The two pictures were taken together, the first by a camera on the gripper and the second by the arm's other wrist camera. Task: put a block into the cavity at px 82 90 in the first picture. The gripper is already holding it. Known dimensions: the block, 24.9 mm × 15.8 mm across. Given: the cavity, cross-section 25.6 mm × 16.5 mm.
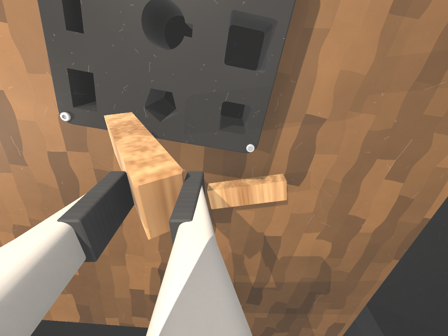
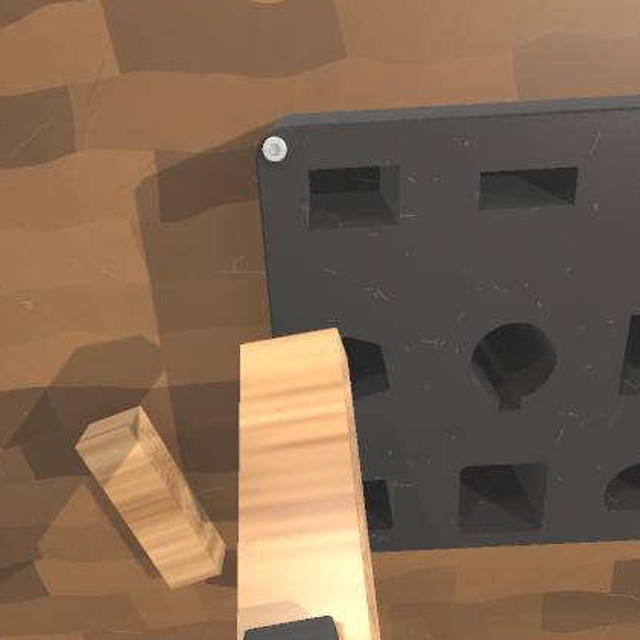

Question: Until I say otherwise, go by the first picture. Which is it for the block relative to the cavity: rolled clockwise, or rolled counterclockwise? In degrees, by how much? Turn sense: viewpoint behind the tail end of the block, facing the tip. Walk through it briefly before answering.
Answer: Across its tip, its midline runs from (110, 134) to (134, 130)
Matched to the cavity, that would run from (110, 132) to (134, 132)
So it's rolled about 10° counterclockwise
=> counterclockwise, 10°
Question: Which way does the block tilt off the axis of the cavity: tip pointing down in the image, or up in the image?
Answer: up
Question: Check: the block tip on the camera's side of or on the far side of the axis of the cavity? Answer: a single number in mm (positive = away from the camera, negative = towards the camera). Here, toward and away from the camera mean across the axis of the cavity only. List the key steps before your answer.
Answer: The first picture: tip at (122, 132), cavity at (82, 90)
The second picture: tip at (295, 348), cavity at (352, 198)
Let g be the gap along the axis, d the offset away from the first picture's camera, and s the offset downward in the first picture
s ≈ 32.0 mm
In the first picture it looks -11.3 mm out along the axis: 0.56 g + 0.82 d - 0.13 s = -11.3
In the second picture it looks 32.5 mm out along the axis: 0.21 g - 0.95 d + 0.23 s = 32.5
Solving: g = 19.6 mm, d = -22.1 mm
=> -22.1
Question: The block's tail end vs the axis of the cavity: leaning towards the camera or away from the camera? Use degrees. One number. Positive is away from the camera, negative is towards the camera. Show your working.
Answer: Tip at (122, 132)
50 mm back along its center line: (141, 164)
If it were straight, that would be at (70, 166)
The difference has a component of 49.9 px towards the camera
At about 2.01 px/mm, that's 49.9 / 2.01 = 24.8 mm
Its tail end leans asin(24.8 / 50) = 30° that way, so its tip points away from the camera
=> -30
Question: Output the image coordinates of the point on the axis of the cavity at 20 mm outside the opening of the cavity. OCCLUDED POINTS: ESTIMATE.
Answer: (61, 94)
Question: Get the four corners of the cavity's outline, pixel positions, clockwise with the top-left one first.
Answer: (67, 68), (93, 73), (97, 111), (73, 107)
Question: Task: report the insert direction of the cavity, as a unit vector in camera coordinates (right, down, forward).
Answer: [0.00, -0.45, 0.89]
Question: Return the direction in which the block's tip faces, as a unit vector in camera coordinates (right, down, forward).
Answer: [-0.54, -0.43, 0.72]
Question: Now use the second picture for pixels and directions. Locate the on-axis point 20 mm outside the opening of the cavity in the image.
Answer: (358, 215)
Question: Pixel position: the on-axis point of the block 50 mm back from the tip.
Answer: (307, 556)
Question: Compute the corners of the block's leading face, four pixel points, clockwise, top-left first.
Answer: (244, 343), (333, 327), (343, 354), (260, 368)
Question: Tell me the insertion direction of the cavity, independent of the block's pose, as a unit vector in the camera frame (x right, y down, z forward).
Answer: [-0.01, -0.36, 0.93]
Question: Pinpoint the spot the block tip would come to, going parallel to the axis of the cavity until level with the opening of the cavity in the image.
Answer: (297, 318)
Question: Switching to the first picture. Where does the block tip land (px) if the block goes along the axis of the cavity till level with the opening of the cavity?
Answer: (135, 124)
